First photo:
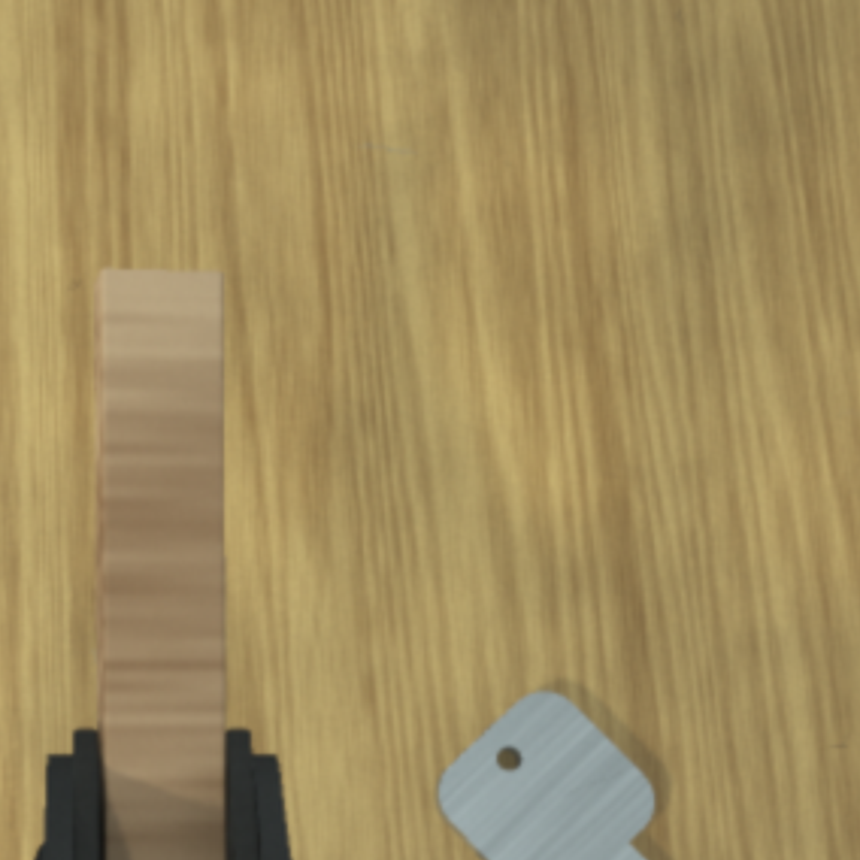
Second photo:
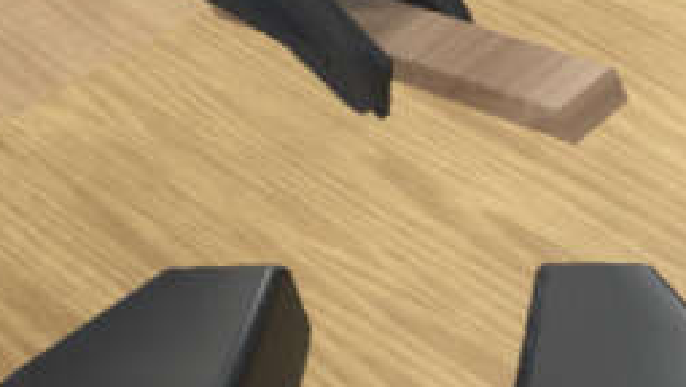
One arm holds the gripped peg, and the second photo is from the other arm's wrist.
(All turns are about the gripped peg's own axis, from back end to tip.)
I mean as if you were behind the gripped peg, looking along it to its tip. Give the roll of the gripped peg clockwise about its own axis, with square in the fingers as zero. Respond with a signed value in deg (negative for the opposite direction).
7
